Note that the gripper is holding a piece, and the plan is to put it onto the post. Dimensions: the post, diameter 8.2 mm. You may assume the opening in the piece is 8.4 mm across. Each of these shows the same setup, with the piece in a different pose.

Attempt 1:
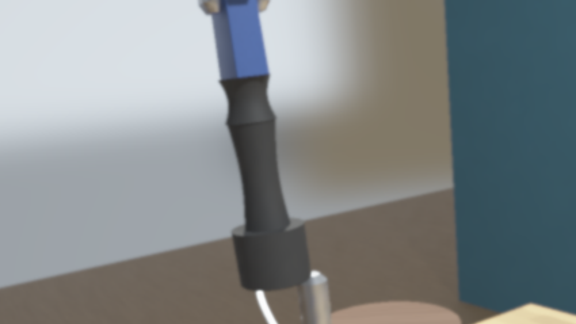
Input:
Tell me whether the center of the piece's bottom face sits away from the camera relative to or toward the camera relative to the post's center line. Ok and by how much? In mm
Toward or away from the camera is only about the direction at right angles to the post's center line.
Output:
6.0 mm toward

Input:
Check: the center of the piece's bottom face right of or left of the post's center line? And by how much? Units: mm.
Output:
9.1 mm left

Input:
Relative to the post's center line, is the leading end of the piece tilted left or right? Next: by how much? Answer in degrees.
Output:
0.7° right
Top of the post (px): x=310, y=274

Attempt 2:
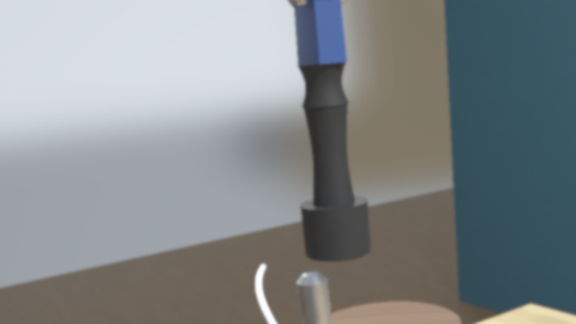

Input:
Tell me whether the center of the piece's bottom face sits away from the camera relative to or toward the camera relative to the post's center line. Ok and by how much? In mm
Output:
9.5 mm away

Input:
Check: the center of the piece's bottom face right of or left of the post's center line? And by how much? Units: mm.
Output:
8.1 mm right

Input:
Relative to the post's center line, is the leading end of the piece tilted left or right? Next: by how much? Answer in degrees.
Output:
1.2° left
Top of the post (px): x=310, y=274

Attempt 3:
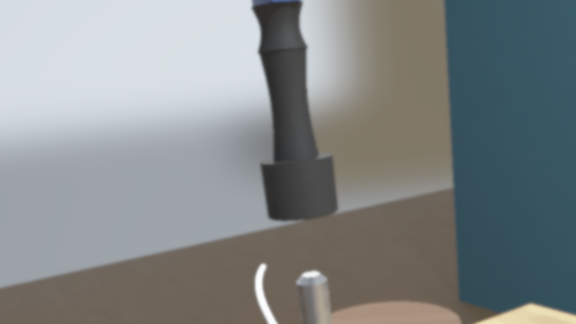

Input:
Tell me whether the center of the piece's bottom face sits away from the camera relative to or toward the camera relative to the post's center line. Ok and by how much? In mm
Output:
0.0 mm

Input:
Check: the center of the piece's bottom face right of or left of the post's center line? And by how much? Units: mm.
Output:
0.0 mm

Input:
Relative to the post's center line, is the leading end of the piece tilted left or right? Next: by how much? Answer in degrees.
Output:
0.0°
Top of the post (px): x=310, y=274

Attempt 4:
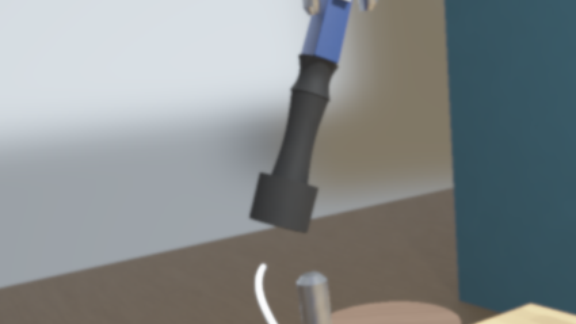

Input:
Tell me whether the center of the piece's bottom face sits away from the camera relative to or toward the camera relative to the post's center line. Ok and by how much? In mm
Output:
29.5 mm away

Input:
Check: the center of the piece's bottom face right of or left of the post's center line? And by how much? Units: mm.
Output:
7.4 mm left

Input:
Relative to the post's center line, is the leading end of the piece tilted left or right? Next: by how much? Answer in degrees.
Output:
21.6° left
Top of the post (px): x=310, y=274

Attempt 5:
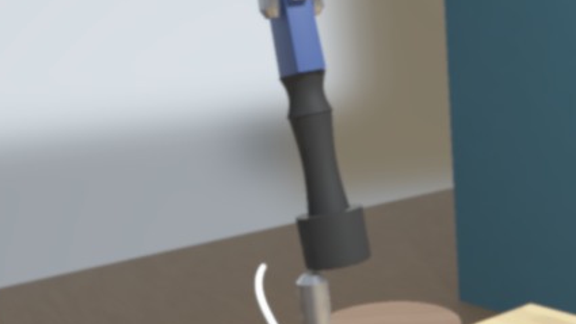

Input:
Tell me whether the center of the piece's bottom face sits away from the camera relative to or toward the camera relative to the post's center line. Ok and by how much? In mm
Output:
5.6 mm away

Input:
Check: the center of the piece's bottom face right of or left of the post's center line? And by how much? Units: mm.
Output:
7.8 mm right

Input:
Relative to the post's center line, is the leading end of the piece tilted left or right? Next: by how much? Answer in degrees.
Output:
4.5° right
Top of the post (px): x=310, y=274
